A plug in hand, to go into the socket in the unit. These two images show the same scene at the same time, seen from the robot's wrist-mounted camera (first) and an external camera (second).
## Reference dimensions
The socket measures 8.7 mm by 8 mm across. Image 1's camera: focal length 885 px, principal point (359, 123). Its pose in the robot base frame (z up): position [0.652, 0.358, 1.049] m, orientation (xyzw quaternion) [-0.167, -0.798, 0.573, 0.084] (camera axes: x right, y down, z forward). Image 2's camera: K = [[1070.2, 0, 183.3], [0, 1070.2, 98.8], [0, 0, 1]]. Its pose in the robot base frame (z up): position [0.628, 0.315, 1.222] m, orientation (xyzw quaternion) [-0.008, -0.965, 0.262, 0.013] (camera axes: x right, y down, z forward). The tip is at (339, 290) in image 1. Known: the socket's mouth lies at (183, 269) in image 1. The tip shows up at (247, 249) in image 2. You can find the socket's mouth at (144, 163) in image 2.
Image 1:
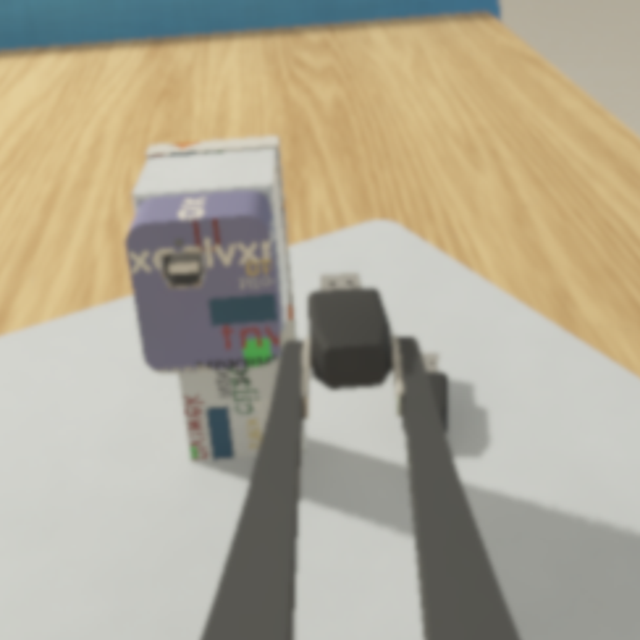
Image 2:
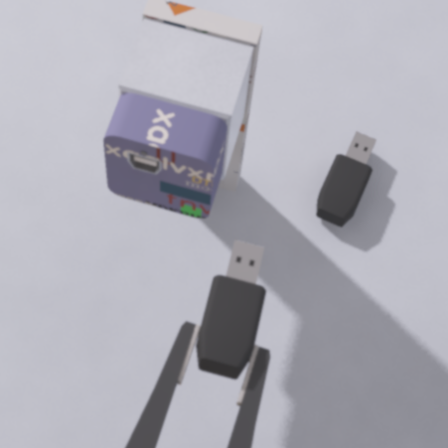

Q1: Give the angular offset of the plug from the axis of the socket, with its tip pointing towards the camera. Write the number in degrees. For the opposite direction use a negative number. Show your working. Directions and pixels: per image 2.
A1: If it were straight, the plug would be seen about 67° from end-on
It's seen about 59° from end-on
Its rear end leans 67 - 59 = 8° closer to the camera, so its tip points farther from the camera
=> -8

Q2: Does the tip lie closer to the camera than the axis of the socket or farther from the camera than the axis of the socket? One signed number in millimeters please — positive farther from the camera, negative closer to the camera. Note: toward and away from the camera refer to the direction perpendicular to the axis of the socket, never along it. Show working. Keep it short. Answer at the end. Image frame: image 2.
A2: Image 2: tip at (247, 249), socket at (144, 163)
Image 1: tip at (339, 290), socket at (183, 269)
Let g be the gap along the axis, d the offset away from image 2's camera, and s the offset to the right in image 2
s ≈ 33.9 mm
In image 2 it looks 12.2 mm out along the axis: 0.9 g + 0.43 d - 0.03 s = 12.2
In image 1 it looks -3.3 mm out along the axis: 0.49 g + 0.85 d - 0.22 s = -3.3
Solving: g = 17.0 mm, d = -4.9 mm
=> -4.9

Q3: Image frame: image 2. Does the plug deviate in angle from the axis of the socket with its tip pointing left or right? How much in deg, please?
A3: left, 2°

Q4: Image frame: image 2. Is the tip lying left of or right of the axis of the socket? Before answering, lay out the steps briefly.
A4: Tip at (247, 249), socket at (144, 163)
Gap along the axis ≈ 16.8 mm
Pushed straight in, it lands at (263, 194)
Its miss has a component of 123.1 px right
Scale that way ≈ 3.63 px/mm
Offset = 123.1 / 3.63 = 33.9 mm
=> right
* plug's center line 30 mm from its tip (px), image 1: (352, 354)
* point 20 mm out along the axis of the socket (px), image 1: (170, 317)
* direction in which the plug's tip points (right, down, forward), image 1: [-0.10, -0.19, 0.98]
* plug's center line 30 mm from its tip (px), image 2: (223, 351)
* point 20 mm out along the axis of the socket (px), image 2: (121, 227)
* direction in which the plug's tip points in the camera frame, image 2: [0.24, -0.75, 0.61]
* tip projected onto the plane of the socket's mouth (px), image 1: (336, 251)
